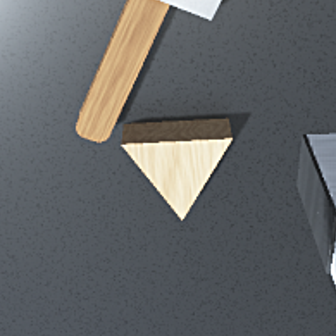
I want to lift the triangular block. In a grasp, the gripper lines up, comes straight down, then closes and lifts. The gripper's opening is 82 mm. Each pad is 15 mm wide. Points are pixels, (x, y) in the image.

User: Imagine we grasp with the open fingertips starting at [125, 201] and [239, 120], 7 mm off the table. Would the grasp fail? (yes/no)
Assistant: no
